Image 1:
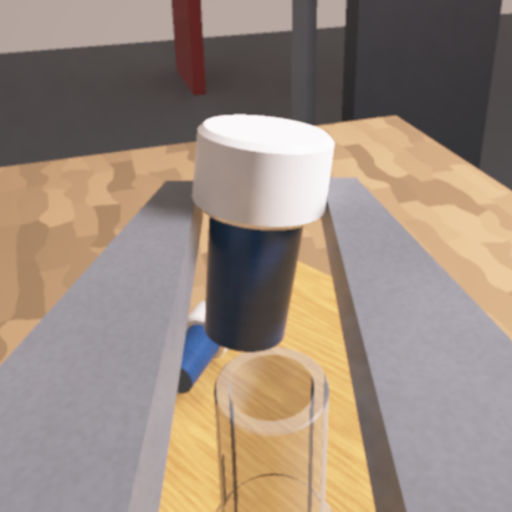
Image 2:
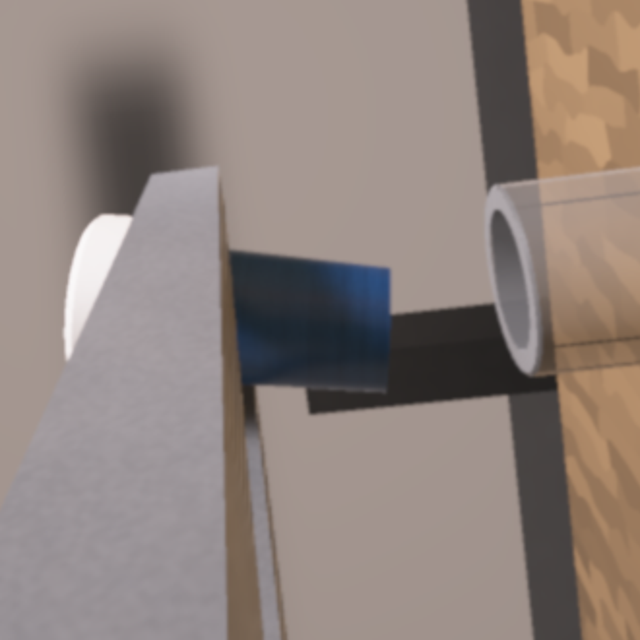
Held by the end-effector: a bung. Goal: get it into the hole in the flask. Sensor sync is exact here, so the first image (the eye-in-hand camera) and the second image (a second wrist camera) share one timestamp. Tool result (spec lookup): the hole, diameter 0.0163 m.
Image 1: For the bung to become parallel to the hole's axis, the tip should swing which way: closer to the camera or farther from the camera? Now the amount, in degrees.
farther, 8.8 degrees

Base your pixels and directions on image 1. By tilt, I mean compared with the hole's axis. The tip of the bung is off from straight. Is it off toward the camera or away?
toward

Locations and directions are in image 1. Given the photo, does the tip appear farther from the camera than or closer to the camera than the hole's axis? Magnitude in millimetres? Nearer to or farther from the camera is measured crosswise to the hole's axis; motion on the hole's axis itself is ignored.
closer, 0.7 mm

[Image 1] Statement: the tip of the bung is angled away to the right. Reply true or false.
false

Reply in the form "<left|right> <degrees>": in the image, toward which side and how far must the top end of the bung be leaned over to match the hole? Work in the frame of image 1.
left 7.1

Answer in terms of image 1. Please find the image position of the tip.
(244, 328)

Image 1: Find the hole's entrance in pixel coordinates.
(271, 385)

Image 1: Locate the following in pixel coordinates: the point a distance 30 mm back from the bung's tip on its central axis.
(262, 167)

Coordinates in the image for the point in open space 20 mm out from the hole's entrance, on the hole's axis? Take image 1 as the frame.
(270, 298)

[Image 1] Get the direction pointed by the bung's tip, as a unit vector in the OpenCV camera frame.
[-0.11, 0.97, 0.23]

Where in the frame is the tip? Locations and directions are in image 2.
(387, 329)

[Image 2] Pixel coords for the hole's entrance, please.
(508, 279)

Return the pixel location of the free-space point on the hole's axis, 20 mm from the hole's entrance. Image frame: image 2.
(334, 298)

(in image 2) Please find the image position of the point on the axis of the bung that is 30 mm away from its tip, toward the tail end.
(141, 308)

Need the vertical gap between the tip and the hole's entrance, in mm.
14.3 mm

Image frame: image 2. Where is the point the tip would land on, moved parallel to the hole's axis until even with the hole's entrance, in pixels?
(511, 315)

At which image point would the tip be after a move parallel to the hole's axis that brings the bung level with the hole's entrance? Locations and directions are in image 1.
(246, 389)

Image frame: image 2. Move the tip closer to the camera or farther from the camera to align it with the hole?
closer

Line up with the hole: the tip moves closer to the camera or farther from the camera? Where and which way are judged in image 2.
closer
